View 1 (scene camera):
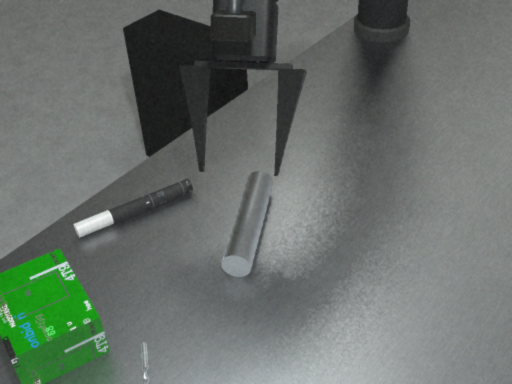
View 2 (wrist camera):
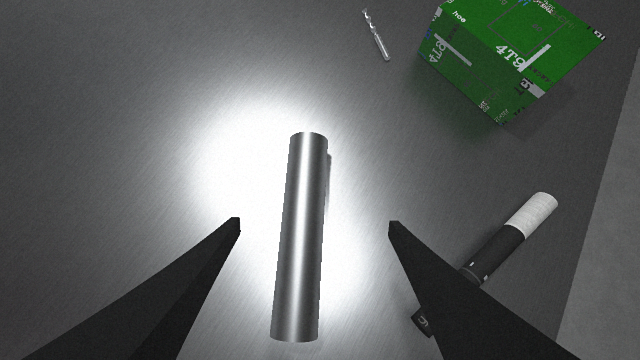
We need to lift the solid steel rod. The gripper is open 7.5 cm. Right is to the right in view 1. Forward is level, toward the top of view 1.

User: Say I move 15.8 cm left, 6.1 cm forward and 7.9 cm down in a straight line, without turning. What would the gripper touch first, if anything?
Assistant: The marker
